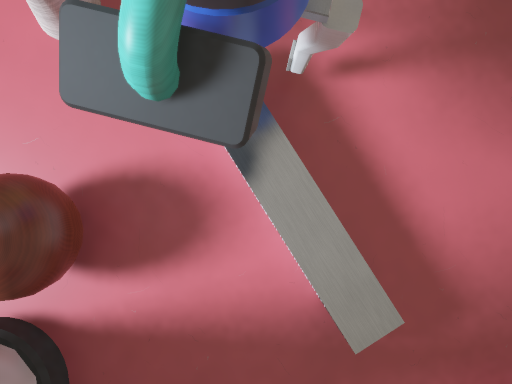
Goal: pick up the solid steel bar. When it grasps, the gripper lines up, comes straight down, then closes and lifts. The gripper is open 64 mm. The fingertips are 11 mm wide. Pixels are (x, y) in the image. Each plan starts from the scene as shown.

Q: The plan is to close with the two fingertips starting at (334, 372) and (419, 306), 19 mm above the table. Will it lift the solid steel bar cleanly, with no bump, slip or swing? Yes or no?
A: No

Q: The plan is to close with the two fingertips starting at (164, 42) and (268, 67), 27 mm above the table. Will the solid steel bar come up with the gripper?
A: No
